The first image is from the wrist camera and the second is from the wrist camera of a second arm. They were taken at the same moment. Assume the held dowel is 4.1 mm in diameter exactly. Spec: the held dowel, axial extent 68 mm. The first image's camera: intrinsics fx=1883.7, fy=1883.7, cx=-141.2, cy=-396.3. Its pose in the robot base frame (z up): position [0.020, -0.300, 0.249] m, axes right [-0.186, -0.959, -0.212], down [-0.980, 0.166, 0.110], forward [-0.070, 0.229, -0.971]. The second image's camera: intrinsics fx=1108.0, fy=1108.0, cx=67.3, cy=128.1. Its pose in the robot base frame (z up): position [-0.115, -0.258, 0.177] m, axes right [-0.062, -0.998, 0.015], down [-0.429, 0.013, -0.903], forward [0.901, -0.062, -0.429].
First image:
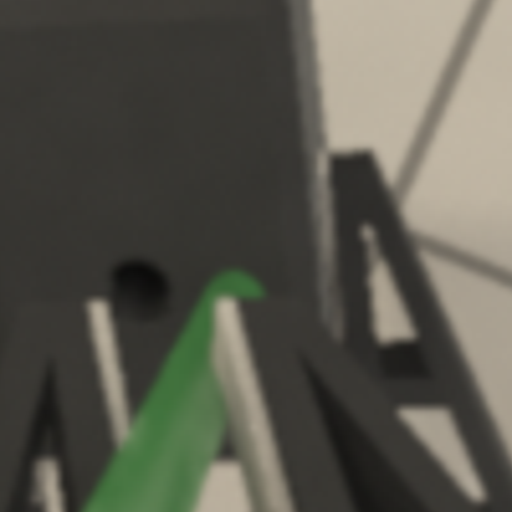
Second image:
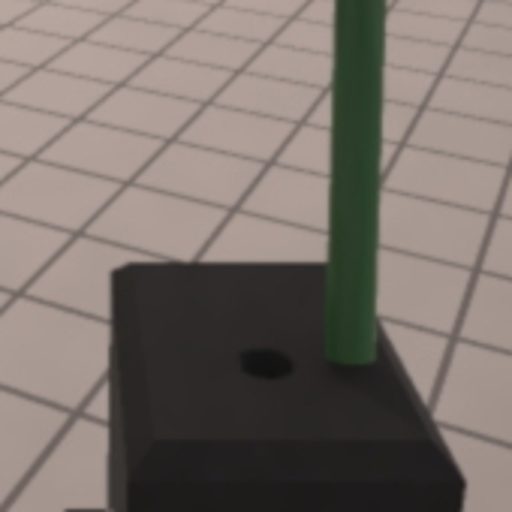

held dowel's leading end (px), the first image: (235, 302)
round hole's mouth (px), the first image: (138, 292)
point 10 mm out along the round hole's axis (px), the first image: (124, 346)
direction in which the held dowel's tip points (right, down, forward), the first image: [0.26, 0.19, 0.95]
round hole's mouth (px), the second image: (265, 362)
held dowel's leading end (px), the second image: (349, 356)
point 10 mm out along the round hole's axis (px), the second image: (273, 254)
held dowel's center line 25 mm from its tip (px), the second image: (358, 55)
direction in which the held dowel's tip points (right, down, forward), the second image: [0.01, 0.99, 0.14]
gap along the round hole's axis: 0.9 mm
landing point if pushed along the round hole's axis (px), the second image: (348, 365)
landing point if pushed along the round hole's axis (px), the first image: (236, 297)

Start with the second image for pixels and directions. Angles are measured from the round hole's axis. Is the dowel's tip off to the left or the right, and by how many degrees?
The right, 3°

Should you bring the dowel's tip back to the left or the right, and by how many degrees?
The left, 3°

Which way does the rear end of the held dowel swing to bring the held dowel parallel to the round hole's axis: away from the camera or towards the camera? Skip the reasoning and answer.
towards

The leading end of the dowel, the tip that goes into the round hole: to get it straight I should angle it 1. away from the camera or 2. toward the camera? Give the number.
1
